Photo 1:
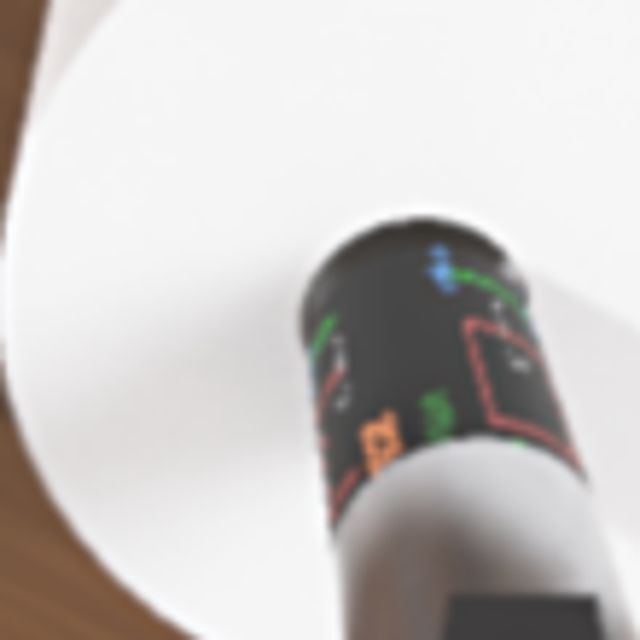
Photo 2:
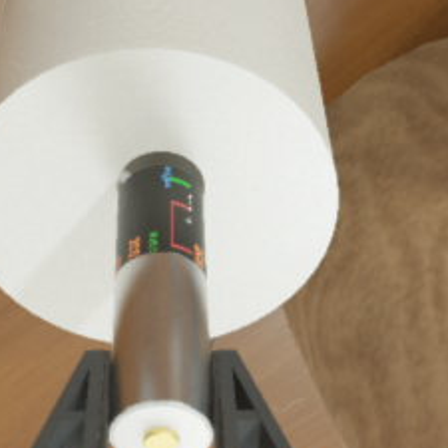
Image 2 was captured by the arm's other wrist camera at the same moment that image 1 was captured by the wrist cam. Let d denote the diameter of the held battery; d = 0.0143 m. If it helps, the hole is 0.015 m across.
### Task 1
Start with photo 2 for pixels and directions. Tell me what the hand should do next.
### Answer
It's lined up and straight, so guide it straight in.
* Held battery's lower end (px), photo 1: (421, 345)
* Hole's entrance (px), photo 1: (416, 321)
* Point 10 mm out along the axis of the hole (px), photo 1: (435, 405)
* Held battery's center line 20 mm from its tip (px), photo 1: (465, 540)
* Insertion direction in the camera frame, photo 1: [-0.17, -0.57, 0.80]
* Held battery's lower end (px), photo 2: (160, 199)
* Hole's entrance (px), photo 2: (161, 187)
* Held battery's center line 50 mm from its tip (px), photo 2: (161, 436)
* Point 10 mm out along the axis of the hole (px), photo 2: (161, 226)
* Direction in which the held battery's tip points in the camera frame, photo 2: [-0.01, -0.77, 0.64]
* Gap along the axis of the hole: 3.0 mm
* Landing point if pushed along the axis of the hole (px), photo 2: (160, 187)
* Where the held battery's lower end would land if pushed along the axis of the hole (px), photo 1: (416, 322)
